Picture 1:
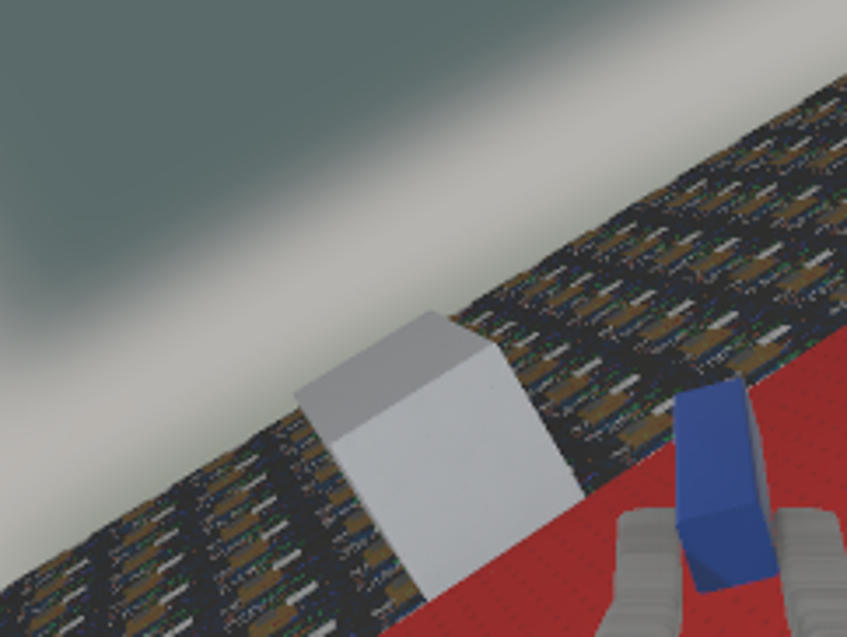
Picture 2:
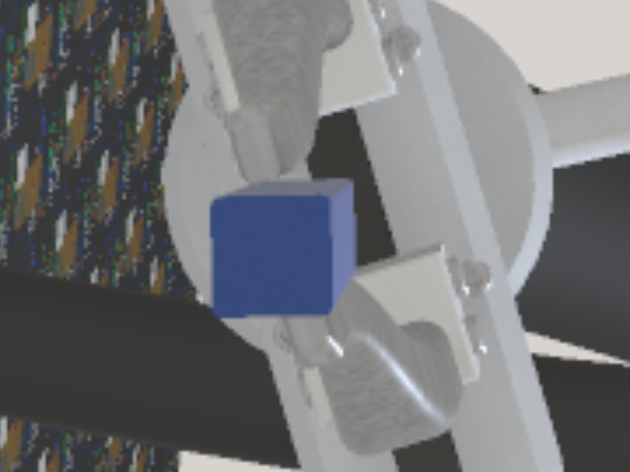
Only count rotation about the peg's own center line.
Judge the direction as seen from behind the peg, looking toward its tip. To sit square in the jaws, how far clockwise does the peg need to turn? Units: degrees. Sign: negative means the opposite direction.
16

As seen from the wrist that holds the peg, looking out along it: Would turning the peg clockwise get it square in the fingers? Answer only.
Yes

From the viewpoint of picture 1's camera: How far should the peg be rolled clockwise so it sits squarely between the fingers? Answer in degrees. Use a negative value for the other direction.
16

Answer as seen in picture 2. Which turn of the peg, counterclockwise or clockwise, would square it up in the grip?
Counterclockwise
